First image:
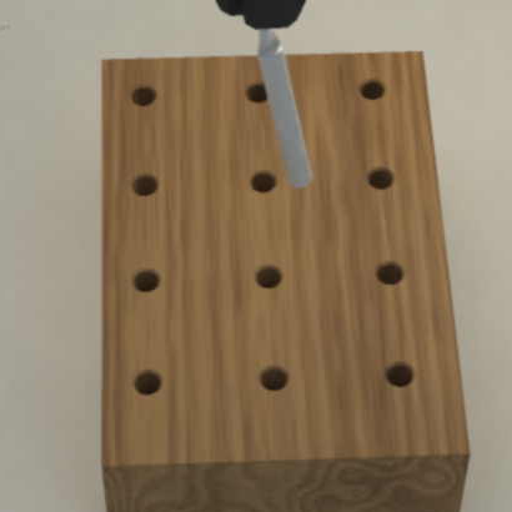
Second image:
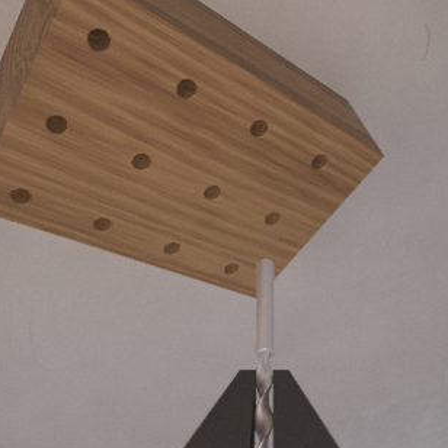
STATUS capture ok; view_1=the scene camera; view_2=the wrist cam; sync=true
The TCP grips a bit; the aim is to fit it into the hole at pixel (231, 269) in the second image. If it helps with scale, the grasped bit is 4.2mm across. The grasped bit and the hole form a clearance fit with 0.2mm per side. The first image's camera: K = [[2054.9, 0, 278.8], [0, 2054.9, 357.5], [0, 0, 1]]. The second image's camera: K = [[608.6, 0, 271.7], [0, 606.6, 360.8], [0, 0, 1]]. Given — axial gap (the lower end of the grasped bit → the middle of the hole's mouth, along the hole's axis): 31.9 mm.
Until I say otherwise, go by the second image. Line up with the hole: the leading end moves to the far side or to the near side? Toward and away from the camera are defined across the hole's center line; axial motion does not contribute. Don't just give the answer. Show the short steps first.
The second image: leading end at (265, 263), hole at (231, 269)
The first image: leading end at (300, 181), hole at (147, 382)
Let g be the gap along the axis, d the offset away from the second image's camera, and s the offset to the right in the second image
s ≈ 9.5 mm
In the second image it looks 1.4 mm out along the axis: 0.73 g + 0.68 d - 0.02 s = 1.4
In the first image it looks 32.2 mm out along the axis: 0.55 g - 0.62 d - 0.55 s = 32.2
Solving: g = 32.0 mm, d = -32.0 mm
Answer: Far side

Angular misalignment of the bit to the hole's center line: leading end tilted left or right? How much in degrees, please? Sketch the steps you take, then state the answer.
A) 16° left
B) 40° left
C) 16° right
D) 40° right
Leading end at (265, 263)
30 mm back along its center line: (264, 362)
If it were straight, that would be at (303, 356)
The difference has a component of 38.2 px left
At about 4.5 px/mm, that's 38.2 / 4.5 = 8.5 mm
Its tail end leans asin(8.5 / 30) = 16° that way, so its leading end points right
Answer: C
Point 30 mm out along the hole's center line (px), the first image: (140, 282)
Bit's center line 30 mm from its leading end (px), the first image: (266, 37)
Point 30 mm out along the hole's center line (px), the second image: (257, 340)
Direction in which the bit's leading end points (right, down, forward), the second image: [0.00, -0.82, 0.57]
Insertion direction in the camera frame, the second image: [-0.29, -0.78, 0.56]
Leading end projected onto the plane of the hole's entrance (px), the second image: (233, 184)
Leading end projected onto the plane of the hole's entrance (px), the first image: (296, 292)

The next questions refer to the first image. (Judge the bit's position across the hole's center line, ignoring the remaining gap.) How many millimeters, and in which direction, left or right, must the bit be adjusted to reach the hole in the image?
27.0 mm, left

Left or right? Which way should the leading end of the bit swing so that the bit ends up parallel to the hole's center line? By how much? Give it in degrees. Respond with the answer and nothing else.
Left, 11°

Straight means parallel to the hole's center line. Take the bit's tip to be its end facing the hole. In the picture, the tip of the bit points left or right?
right
